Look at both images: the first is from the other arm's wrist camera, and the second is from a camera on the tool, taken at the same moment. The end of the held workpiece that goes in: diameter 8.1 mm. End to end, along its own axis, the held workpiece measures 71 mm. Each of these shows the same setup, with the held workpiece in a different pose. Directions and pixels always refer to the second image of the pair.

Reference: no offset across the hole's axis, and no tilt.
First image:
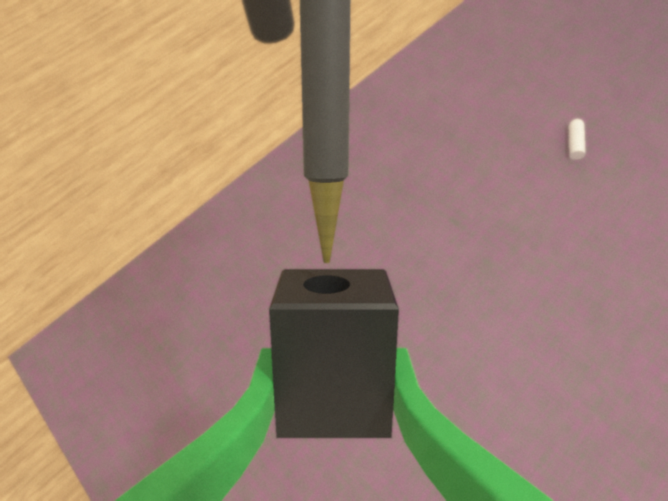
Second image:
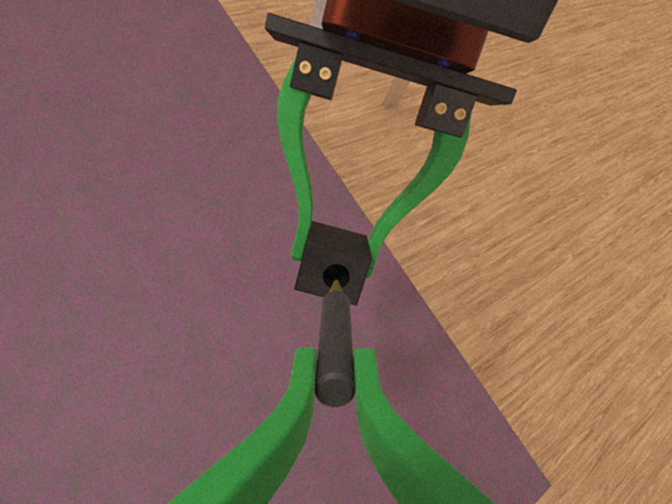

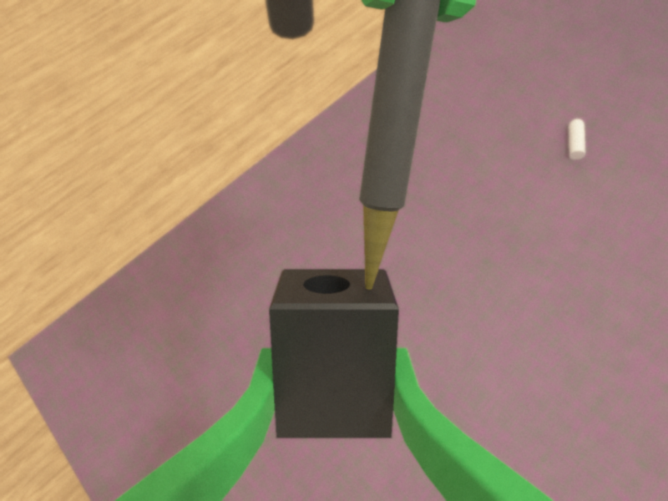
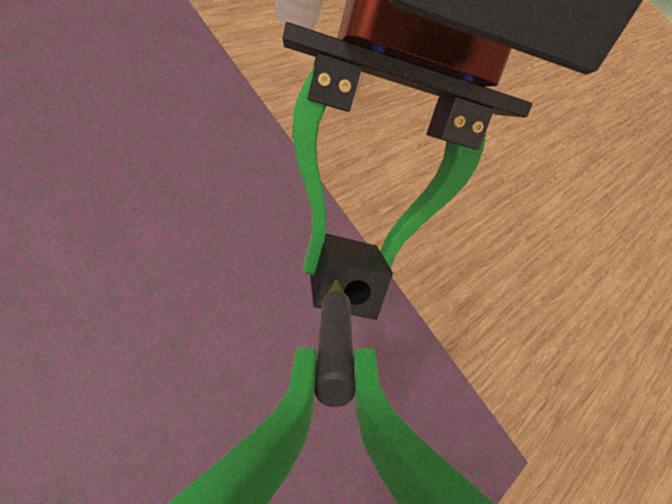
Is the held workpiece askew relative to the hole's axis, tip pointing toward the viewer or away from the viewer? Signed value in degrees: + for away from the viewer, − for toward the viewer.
+4

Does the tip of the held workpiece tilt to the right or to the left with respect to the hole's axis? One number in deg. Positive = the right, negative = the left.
+5

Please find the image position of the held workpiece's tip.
x=336, y=281

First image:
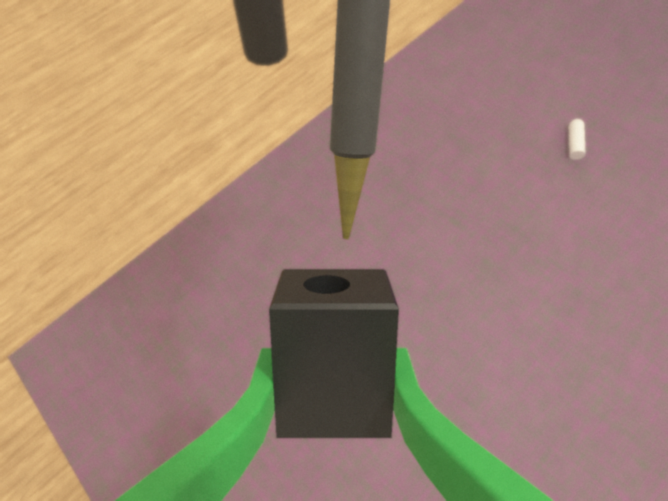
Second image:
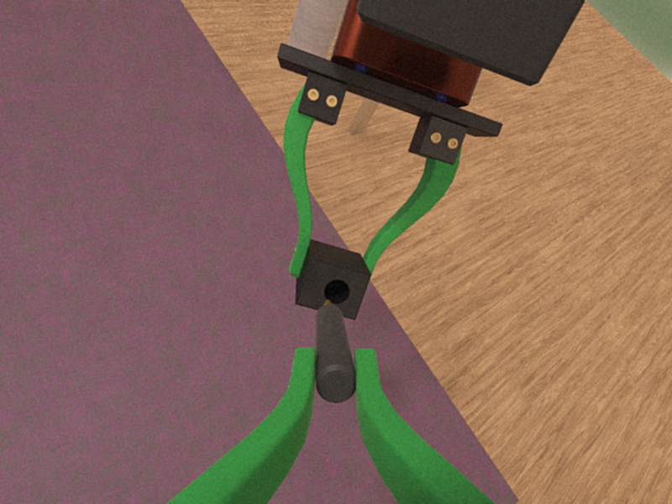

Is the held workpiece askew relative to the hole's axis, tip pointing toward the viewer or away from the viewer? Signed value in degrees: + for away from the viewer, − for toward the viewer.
+6

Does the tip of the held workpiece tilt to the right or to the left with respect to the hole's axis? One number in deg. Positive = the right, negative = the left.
+1

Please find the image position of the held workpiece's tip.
x=327, y=301

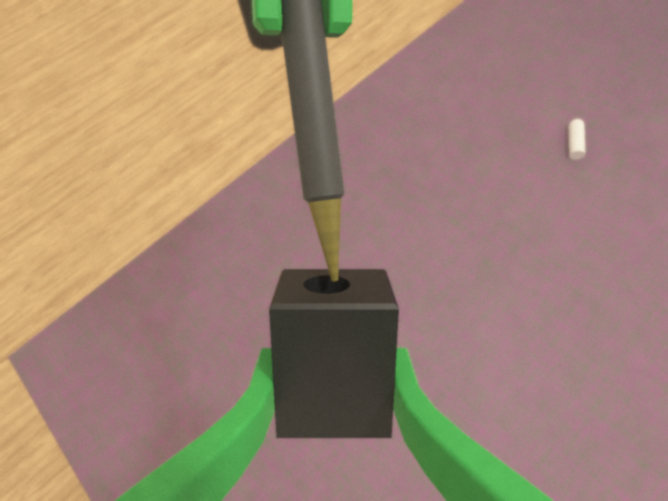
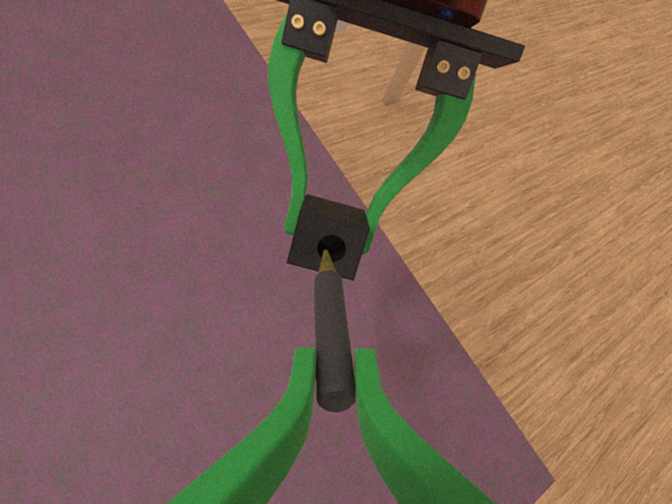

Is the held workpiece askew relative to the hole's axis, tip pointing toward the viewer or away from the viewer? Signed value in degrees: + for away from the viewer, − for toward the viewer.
-13

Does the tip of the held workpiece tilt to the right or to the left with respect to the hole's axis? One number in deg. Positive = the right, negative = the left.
-5

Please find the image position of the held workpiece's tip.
x=325, y=251
